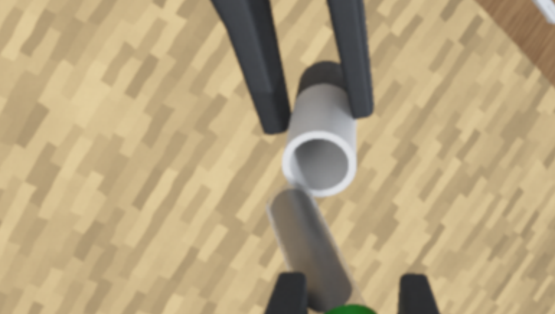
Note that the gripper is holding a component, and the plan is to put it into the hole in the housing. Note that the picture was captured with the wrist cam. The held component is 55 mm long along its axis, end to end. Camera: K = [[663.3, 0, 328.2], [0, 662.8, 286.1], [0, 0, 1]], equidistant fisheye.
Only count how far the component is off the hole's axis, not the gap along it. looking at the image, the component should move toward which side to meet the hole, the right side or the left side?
the right side
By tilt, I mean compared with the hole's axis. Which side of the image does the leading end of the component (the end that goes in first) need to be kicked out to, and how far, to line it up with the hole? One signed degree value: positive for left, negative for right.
-17°
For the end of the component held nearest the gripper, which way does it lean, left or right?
right
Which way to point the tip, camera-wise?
Toward the camera.
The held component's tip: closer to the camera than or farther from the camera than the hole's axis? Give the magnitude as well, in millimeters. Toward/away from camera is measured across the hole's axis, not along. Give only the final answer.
Farther, 8.7 mm
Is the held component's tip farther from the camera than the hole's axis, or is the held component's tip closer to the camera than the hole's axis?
Farther
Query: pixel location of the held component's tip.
[289, 203]
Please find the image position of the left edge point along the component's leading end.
[267, 203]
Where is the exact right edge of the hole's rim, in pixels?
[348, 169]
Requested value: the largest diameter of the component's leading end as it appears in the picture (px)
44 px
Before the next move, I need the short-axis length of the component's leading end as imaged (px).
37 px
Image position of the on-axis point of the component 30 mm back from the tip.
[326, 291]
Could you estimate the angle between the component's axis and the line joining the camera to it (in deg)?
33°
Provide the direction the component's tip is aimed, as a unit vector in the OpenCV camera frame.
[-0.26, -0.60, 0.76]
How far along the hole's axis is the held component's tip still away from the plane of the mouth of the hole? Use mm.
2.0 mm
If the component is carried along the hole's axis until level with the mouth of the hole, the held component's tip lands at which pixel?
[290, 198]
